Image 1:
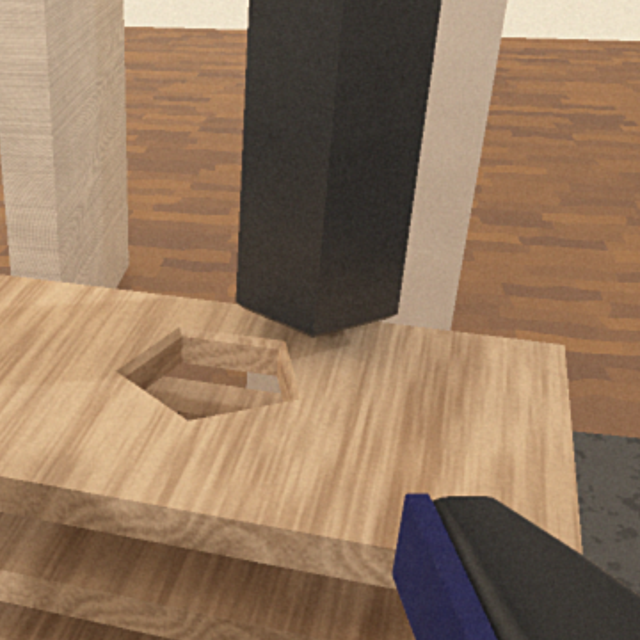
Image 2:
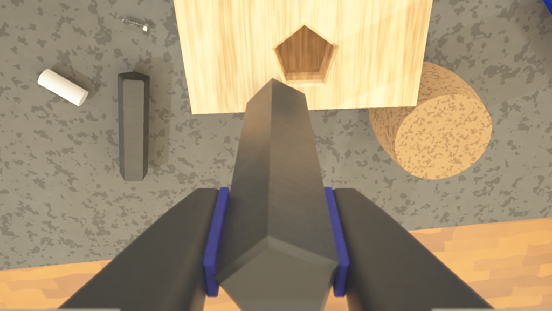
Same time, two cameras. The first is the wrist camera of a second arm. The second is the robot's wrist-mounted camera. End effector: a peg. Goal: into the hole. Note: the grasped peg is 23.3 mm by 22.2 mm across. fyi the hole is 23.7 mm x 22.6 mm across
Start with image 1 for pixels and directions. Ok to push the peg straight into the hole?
Not yet. Twist the peg 6.9° clockwise, as seen from its rear end. Shift the peg 14.1 mm left and 15.4 mm closer to the camera. Then guide it straight in.
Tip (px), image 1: (315, 304)
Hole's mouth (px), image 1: (213, 369)
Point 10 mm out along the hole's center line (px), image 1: (215, 305)
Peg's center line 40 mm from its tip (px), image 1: (341, 22)
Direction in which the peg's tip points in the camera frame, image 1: [0.02, 0.85, 0.53]
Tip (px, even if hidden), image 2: (277, 106)
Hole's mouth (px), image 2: (304, 59)
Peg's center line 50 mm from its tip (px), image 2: (277, 172)
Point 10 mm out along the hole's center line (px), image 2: (306, 66)
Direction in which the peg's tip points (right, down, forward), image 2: [0.00, -0.49, 0.87]
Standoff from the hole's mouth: 3.4 mm
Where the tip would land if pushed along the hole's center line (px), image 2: (277, 102)
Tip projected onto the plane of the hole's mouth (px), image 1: (314, 324)
